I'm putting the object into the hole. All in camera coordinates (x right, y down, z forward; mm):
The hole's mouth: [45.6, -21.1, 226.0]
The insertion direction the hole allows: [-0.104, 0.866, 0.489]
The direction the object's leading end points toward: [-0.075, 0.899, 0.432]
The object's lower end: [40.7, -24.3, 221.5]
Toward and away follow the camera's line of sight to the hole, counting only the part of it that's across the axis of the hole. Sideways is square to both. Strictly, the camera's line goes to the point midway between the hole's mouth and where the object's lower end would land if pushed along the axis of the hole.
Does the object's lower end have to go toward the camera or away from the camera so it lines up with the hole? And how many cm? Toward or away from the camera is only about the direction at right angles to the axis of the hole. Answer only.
Away, 0.37 cm
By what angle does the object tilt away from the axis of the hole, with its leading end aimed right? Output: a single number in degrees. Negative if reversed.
+3
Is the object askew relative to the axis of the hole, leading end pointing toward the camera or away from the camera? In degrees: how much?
Toward, 3 degrees
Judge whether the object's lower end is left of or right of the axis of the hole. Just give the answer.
Left
